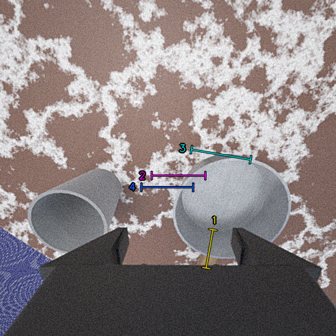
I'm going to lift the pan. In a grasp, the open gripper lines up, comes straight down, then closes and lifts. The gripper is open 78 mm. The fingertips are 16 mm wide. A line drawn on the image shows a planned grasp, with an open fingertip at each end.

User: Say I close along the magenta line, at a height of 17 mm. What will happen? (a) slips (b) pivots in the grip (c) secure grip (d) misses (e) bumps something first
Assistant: b
